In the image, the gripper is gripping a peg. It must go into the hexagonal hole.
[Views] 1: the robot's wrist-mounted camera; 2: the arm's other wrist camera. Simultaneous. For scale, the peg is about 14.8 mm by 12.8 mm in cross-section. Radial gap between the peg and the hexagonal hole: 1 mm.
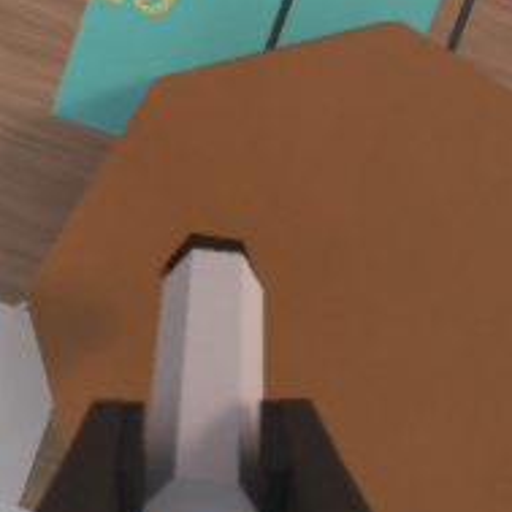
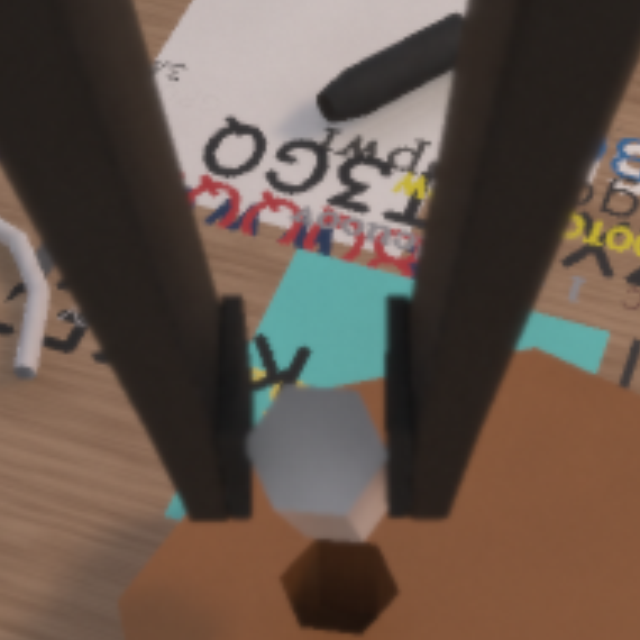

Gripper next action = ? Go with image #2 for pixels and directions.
Tilt the peg's tail end 3.1° right and 27.9° to the far side, pivoting on its tip. Roll it 2.6° clockwise, as seen from its tail end. Move the peg 3.1 mm to the near side. Then slide it straight in.
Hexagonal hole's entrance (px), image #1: (209, 280)
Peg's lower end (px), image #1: (213, 285)
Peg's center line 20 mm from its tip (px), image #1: (208, 379)
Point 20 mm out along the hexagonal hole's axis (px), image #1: (210, 307)
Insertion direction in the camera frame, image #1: [0.01, -0.14, 0.99]
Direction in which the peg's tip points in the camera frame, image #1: [0.05, -0.59, 0.81]
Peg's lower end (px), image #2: (339, 491)
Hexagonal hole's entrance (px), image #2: (339, 584)
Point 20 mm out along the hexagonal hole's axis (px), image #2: (336, 507)
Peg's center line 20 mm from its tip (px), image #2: (330, 474)
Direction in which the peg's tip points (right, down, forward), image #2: [0.01, 0.06, 1.00]
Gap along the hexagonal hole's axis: 19.1 mm
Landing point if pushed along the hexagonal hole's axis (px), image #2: (342, 565)
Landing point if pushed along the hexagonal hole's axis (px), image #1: (212, 261)
